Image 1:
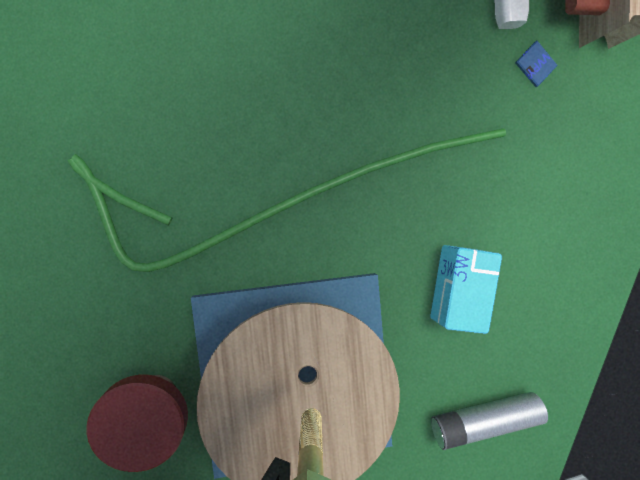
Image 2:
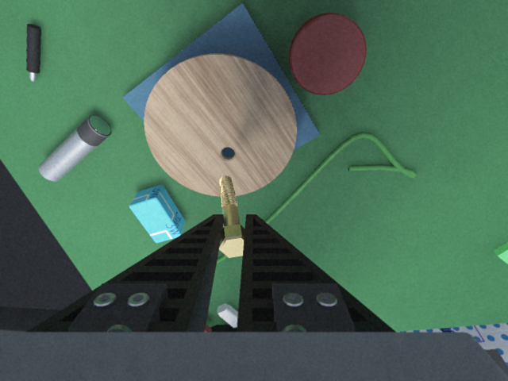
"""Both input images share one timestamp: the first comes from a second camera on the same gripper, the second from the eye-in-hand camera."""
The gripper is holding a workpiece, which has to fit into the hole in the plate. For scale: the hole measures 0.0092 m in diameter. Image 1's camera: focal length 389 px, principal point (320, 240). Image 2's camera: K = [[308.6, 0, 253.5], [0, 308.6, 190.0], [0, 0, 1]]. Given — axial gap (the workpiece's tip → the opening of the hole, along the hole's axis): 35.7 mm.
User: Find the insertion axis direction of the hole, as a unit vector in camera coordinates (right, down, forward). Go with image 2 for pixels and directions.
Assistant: [0.00, -0.57, 0.82]
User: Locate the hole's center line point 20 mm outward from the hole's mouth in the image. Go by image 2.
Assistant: (225, 169)
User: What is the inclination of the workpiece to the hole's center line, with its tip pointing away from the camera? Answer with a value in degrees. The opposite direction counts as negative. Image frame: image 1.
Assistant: +6
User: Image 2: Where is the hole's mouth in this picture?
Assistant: (227, 154)
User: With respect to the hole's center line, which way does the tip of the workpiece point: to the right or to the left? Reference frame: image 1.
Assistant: right
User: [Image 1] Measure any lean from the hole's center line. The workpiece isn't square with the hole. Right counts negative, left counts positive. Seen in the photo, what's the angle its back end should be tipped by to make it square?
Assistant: -6°
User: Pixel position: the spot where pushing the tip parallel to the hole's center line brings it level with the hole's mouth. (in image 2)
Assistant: (230, 151)
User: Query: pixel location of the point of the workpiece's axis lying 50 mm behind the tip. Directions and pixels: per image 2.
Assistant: (234, 242)
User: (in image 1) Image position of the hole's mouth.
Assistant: (307, 376)
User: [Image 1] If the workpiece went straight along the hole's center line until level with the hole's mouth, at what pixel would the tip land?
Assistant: (302, 378)
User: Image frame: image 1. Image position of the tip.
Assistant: (311, 417)
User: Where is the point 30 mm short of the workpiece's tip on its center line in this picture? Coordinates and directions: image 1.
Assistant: (310, 462)
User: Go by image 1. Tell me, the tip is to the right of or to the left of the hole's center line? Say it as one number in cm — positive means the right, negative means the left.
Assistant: -0.3
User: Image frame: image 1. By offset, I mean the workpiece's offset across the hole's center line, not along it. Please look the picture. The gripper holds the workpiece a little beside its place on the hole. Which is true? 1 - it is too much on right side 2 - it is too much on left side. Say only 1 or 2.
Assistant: 2
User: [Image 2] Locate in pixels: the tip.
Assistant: (226, 180)
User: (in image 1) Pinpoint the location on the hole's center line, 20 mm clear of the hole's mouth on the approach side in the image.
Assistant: (312, 395)
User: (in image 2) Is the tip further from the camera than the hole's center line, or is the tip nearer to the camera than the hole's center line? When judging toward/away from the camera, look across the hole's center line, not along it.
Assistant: nearer
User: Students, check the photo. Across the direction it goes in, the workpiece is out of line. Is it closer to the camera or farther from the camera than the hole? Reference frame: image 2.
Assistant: Closer
